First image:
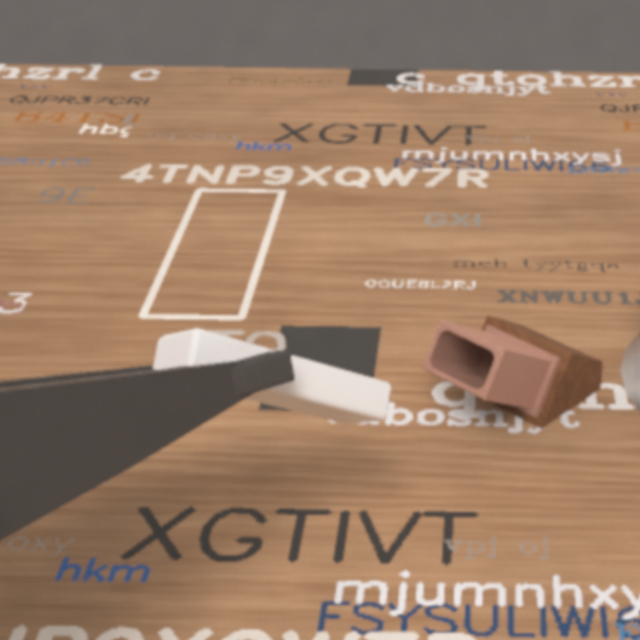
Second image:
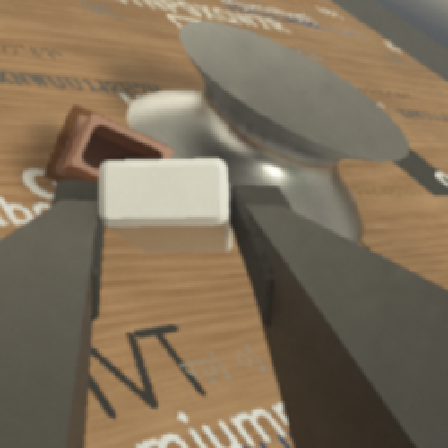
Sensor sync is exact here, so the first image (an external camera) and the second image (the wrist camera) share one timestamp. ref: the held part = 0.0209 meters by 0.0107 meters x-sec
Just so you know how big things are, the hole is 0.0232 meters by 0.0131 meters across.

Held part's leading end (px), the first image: (369, 404)
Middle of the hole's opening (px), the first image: (461, 359)
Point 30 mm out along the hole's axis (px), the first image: (405, 346)
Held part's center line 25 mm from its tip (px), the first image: (294, 384)
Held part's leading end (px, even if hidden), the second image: (185, 229)
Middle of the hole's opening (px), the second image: (122, 157)
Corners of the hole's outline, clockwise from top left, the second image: (96, 121), (166, 152), (149, 193), (78, 161)
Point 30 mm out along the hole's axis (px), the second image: (140, 150)
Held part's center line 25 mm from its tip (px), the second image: (177, 217)
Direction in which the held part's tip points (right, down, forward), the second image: [0.18, 0.22, 0.96]
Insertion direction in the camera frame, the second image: [-0.11, 0.09, 0.99]
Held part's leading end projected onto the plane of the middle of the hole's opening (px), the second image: (144, 224)
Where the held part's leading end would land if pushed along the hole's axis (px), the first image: (476, 421)
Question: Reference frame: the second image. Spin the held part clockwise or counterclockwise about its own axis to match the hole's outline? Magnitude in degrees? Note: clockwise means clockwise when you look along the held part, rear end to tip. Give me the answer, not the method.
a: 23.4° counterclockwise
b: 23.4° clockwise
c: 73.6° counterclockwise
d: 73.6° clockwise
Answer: b
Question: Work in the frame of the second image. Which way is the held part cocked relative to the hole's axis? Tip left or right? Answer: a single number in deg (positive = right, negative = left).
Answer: 16.4
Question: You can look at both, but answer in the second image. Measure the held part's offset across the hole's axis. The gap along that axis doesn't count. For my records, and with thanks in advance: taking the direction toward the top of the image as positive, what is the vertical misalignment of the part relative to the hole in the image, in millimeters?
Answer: -19.8 mm
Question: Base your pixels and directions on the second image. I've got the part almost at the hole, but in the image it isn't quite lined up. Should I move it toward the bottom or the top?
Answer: top
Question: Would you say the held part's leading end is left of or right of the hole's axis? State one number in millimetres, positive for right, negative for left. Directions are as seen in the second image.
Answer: 6.5
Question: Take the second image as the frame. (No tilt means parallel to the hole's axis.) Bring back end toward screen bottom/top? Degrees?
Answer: Toward screen bottom, 7.5°
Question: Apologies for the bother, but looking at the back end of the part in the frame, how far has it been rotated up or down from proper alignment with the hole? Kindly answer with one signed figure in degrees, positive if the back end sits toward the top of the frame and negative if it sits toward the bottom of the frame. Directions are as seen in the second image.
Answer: +7.5°
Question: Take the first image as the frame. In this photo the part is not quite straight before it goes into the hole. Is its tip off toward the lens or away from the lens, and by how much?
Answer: Toward the lens, 17.6°
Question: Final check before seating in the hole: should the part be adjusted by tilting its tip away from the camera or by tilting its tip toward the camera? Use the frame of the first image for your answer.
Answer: It should be adjusted by tilting its tip 17.6° away from the camera.
